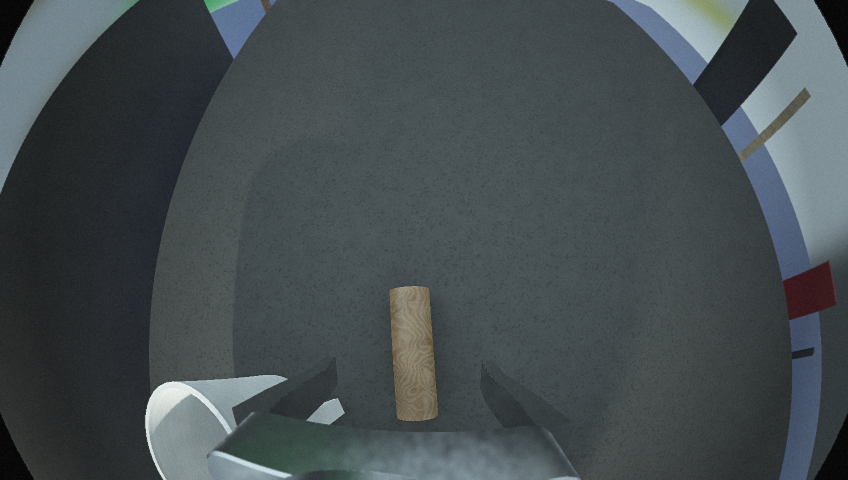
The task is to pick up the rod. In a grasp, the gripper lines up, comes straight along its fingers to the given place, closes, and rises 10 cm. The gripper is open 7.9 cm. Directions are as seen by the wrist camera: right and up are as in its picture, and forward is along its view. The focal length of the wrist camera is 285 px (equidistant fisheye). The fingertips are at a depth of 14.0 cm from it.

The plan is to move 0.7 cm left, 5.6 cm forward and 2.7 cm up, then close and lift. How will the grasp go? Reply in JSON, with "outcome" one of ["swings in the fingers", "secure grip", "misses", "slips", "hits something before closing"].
{"outcome": "secure grip"}

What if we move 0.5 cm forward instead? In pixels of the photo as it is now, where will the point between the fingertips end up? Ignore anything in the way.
[408, 372]

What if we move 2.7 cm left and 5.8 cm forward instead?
[375, 338]
